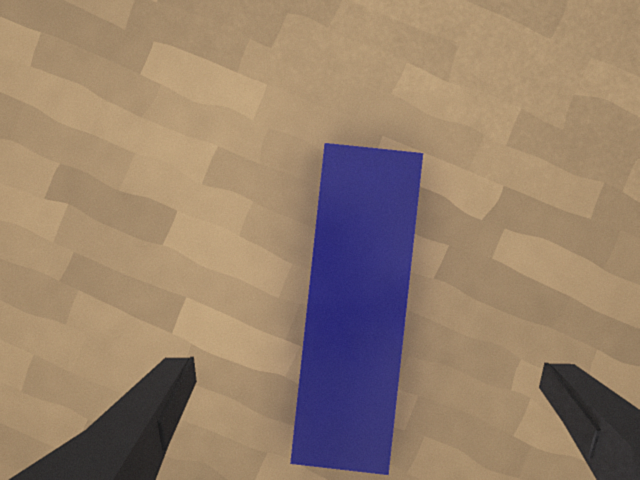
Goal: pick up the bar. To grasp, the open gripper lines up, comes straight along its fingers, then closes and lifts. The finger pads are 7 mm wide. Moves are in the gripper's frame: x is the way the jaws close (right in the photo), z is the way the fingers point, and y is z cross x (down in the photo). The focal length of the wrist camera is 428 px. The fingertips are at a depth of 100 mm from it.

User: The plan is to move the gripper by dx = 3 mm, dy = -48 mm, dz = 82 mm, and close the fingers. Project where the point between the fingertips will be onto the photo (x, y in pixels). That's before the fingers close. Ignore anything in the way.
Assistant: (362, 126)

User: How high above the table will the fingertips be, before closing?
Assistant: 34 mm

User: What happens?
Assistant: The fingers miss it, and close on air.

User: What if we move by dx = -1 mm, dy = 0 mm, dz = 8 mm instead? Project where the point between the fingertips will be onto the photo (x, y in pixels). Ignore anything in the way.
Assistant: (359, 350)

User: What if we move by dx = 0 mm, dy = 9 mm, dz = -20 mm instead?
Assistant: (374, 473)
